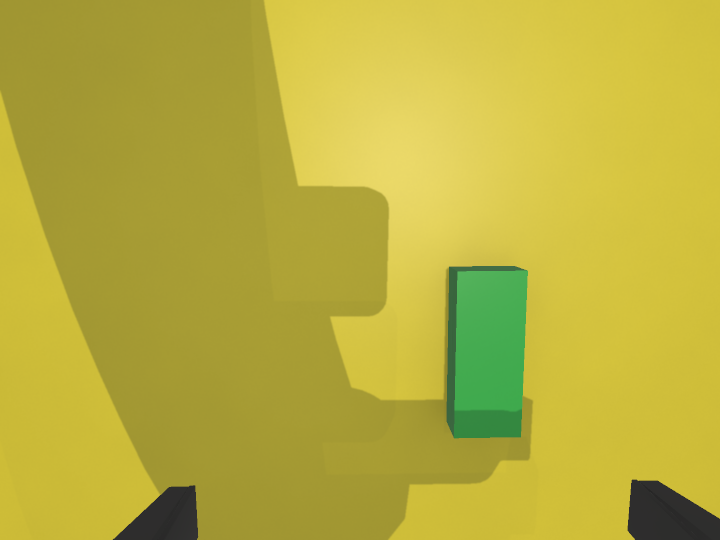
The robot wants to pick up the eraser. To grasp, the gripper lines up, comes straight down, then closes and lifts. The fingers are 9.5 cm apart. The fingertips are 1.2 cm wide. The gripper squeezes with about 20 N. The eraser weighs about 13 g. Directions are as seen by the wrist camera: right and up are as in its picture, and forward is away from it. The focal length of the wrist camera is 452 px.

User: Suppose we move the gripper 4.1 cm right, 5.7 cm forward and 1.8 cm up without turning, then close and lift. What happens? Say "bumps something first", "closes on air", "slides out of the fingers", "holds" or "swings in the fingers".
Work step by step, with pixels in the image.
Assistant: Open fingertips: (376, 369) and (649, 367)
Their height above the table: 0.6 cm
Way in: clear.
The fingers overlap it by 0.7 cm from their tips.
Width at the pads: 2.2 cm
Once gripped, the pads press on it head-on.
Weight: about 13 g
Center of mass: (484, 350), 0.7 cm horizontally from the middle of where it's gripped
The pads can hold that.
Answer: holds

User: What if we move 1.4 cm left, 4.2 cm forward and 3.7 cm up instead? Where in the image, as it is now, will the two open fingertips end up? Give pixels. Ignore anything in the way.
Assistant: (200, 320) and (504, 318)
